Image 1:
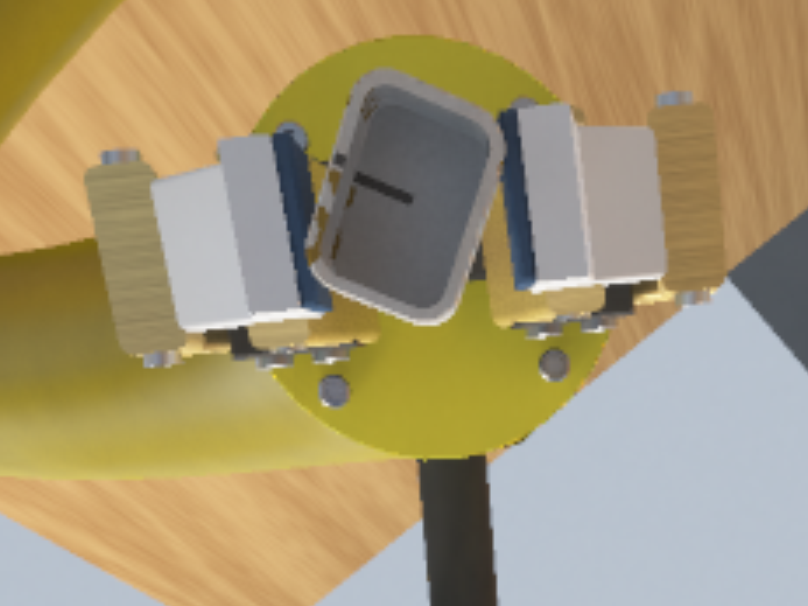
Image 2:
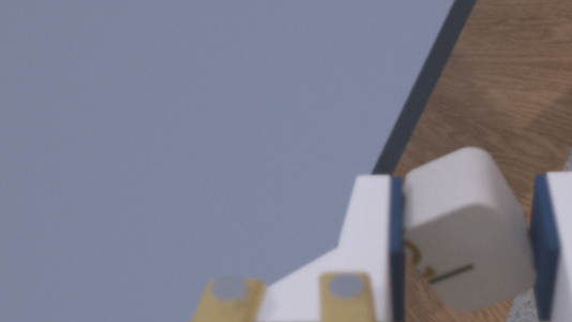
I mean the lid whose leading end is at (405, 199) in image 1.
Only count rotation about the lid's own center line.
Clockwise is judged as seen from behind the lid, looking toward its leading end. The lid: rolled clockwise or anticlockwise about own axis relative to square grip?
anticlockwise
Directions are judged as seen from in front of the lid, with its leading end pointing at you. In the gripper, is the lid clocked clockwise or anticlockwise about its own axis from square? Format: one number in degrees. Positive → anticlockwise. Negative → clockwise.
-27
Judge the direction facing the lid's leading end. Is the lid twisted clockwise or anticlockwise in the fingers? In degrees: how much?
27 deg clockwise
